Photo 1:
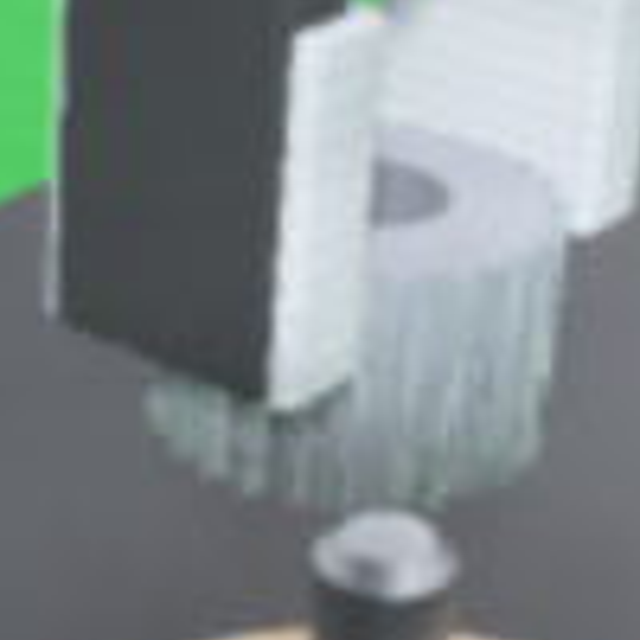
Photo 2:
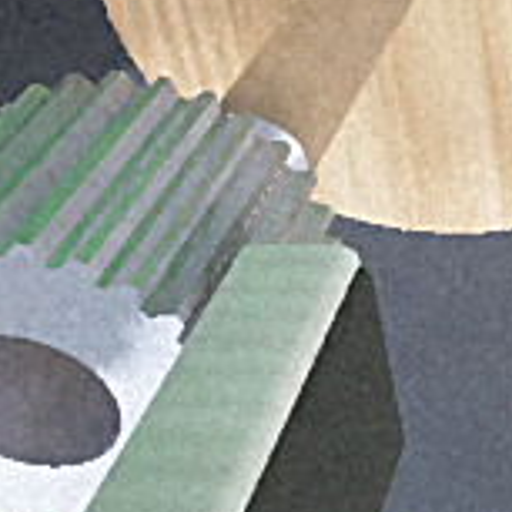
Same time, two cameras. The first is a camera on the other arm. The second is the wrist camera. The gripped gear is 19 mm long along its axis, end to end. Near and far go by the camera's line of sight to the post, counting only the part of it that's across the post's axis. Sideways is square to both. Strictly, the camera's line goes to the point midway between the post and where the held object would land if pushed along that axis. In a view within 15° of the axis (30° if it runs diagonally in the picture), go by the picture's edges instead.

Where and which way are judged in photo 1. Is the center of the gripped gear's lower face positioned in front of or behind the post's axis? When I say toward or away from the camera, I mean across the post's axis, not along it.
behind
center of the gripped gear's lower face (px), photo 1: (344, 412)
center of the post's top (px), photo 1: (387, 536)
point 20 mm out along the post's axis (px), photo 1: (407, 316)
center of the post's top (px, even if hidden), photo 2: (239, 176)
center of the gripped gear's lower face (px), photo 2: (158, 220)
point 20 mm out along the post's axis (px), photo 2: (131, 337)
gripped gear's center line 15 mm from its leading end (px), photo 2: (59, 357)
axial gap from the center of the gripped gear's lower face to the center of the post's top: 10.7 mm
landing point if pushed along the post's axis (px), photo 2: (214, 143)
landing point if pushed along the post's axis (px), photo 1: (336, 527)
